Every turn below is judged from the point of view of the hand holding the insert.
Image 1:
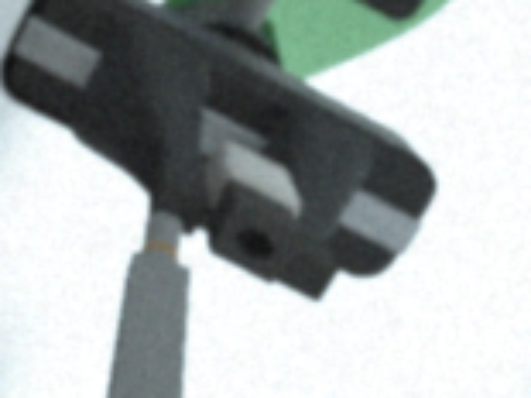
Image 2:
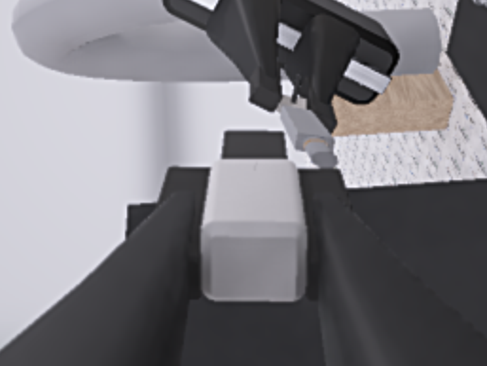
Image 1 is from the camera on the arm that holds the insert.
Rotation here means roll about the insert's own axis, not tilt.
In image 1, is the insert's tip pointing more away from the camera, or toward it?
away
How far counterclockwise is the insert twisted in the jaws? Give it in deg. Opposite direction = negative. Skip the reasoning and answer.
-15
